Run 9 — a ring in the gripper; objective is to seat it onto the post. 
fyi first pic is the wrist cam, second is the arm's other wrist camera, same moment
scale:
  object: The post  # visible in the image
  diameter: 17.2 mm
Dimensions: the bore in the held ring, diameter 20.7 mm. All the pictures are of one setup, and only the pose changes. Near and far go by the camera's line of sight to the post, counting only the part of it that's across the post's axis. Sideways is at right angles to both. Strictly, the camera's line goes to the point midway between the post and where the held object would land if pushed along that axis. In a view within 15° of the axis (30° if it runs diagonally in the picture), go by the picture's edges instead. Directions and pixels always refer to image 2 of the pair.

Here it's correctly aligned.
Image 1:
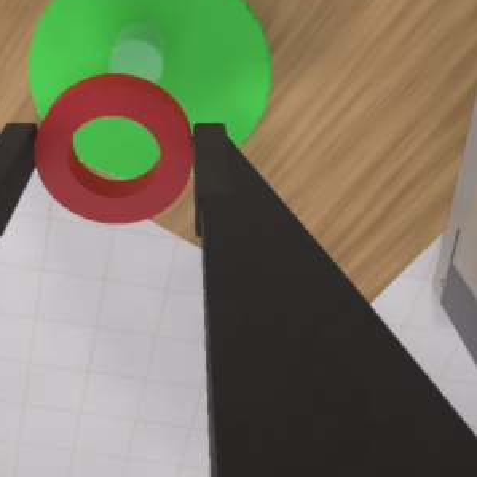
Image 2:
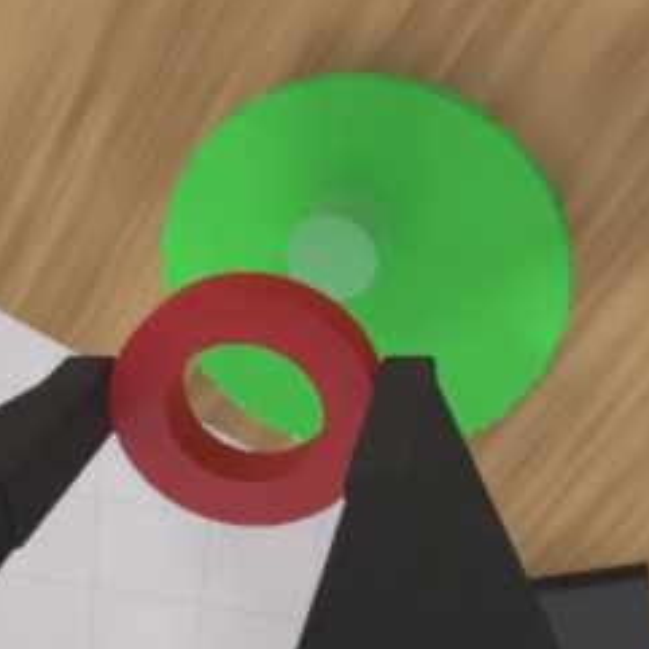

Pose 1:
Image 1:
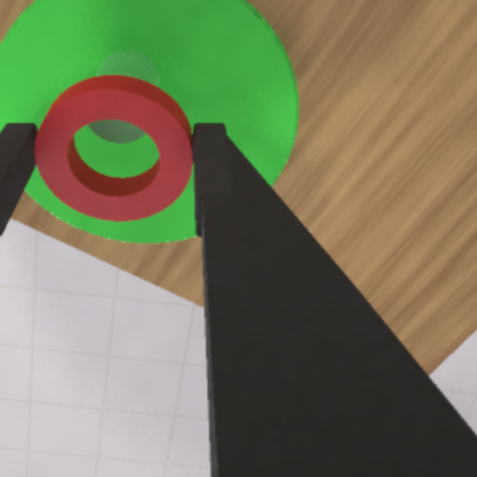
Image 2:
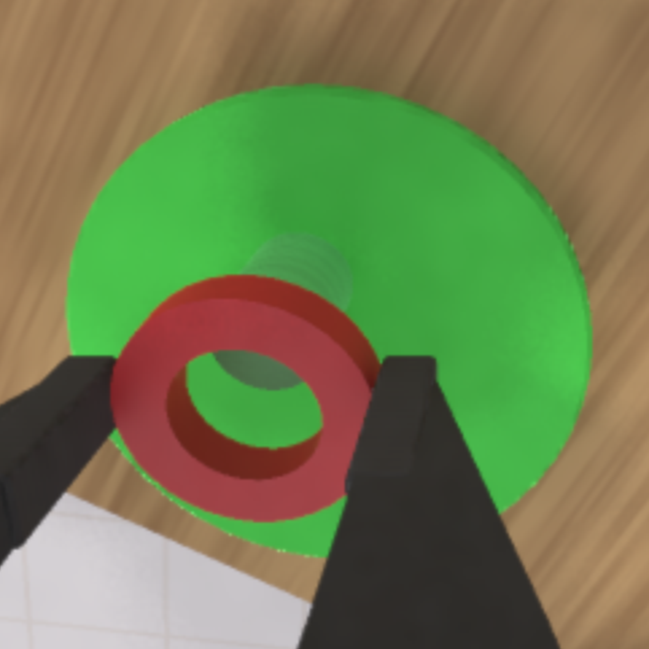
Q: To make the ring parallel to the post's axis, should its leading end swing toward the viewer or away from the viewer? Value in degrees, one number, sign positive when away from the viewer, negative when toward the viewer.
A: 4

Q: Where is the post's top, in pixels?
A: (267, 337)

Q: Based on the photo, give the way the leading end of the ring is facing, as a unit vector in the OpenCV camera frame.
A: [0.04, -0.40, 0.92]

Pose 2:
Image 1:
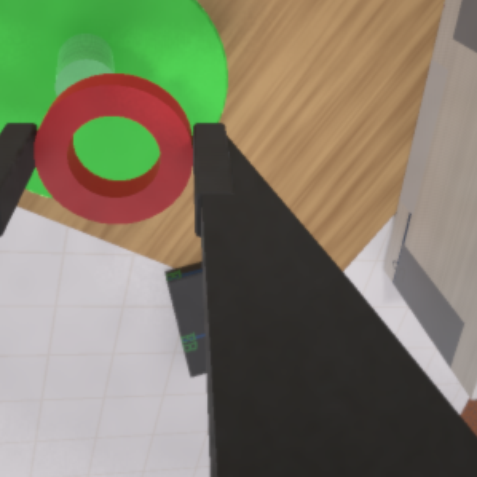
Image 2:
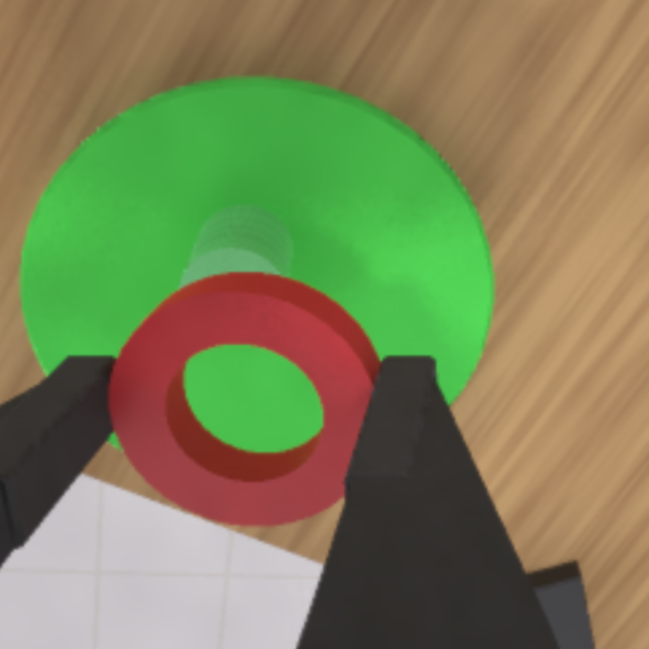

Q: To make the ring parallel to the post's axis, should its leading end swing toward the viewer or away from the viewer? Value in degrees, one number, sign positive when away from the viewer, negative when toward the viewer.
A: 0

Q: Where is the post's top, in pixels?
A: (232, 295)

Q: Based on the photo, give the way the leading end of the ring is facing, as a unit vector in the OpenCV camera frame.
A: [0.00, -0.33, 0.94]
